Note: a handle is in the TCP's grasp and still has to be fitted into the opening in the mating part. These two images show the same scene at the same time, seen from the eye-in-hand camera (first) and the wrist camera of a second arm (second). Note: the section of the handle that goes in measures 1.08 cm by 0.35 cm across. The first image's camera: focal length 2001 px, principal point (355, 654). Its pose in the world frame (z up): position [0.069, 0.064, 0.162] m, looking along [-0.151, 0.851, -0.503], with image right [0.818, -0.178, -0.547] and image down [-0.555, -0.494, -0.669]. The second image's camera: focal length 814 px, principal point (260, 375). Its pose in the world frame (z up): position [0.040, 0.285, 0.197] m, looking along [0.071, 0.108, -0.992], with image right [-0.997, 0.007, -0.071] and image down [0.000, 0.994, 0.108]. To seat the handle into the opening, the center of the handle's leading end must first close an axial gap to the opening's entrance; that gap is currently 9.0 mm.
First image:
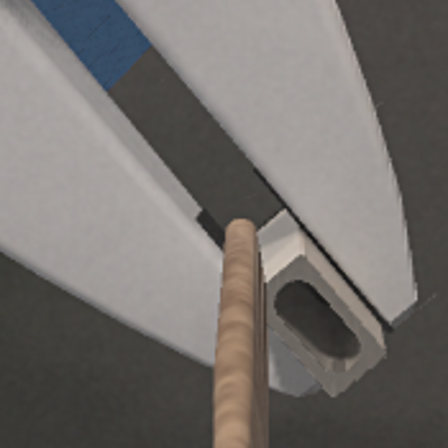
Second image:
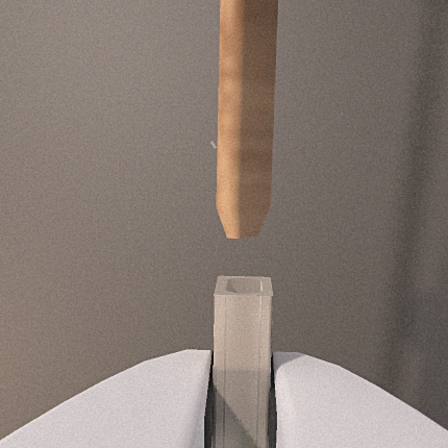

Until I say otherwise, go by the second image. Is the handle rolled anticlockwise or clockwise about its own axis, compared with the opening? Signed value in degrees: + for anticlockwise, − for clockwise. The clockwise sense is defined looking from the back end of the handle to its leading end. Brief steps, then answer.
Across its leading end, its midline runs from (236, 235) to (249, 237)
Matched to the opening, that would run from (235, 236) to (251, 236)
So it's rolled about 31° clockwise
=> -31

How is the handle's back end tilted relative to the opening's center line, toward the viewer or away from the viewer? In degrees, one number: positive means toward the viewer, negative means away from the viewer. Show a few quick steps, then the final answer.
If it were straight, the handle would be seen about 83° from end-on
It's seen about 84° from end-on
Its back end leans 84 - 83 = 1° away from the viewer, so its leading end points toward the viewer
=> -1

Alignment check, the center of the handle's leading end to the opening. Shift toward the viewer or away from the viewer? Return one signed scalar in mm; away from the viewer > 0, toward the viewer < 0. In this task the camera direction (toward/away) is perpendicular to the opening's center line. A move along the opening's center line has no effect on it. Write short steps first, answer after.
The second image: leading end at (243, 236), opening at (243, 285)
The first image: leading end at (247, 258), opening at (317, 326)
Let g be the gap along the axis, d the offset away from the second image's camera, and s the offset to the right in the second image
s ≈ -0.2 mm
In the second image it looks 6.6 mm out along the axis: 0.98 g + 0.18 d = 6.6
In the first image it looks -8.1 mm out along the axis: 0.24 g + 0.79 d + 0.57 s = -8.1
Solving: g = 9.1 mm, d = -12.9 mm
=> +12.9
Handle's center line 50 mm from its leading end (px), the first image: (242, 385)
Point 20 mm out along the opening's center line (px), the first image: (321, 370)
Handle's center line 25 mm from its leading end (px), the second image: (249, 37)
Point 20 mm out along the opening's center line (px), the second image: (247, 150)
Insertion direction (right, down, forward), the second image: [-0.03, 0.96, 0.29]
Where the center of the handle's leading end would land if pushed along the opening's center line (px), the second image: (241, 302)
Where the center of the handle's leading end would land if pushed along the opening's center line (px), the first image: (248, 242)

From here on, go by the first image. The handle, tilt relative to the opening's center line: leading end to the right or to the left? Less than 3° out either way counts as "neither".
neither

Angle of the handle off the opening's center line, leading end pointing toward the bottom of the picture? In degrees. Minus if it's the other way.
-1
